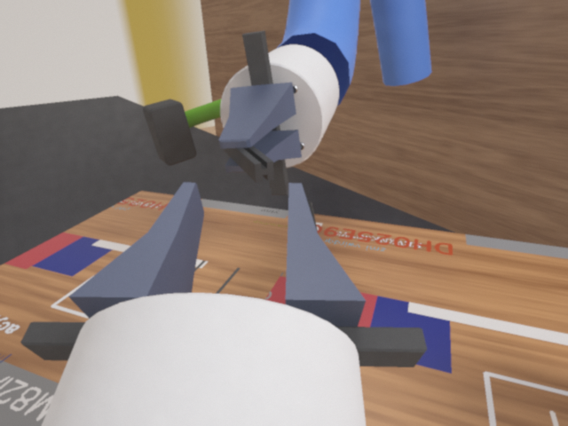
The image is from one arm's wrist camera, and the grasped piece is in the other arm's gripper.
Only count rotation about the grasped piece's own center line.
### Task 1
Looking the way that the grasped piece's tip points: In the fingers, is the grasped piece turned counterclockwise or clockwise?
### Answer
Counterclockwise

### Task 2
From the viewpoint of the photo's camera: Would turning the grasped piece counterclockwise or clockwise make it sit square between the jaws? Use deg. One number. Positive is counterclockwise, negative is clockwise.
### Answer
8

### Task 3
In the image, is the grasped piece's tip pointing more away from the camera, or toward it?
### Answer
Toward
